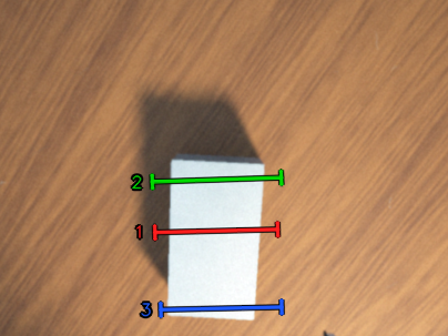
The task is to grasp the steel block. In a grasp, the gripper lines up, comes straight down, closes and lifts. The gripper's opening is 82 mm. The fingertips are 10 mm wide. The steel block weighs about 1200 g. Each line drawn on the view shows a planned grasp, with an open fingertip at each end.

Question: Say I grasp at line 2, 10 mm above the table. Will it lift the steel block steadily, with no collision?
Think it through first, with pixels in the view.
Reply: Open fingertips: [152, 181] and [281, 177]
Way in: clear.
The fingers overlap it by 18 mm from their tips.
Width at the pads: 54 mm
Once gripped, the pads press on it about 5° from head-on.
Weight: about 1200 g
Center of mass: [214, 235], 36 mm horizontally from the middle of where it's gripped
That's more twist than the pads can resist.
Answer: No.
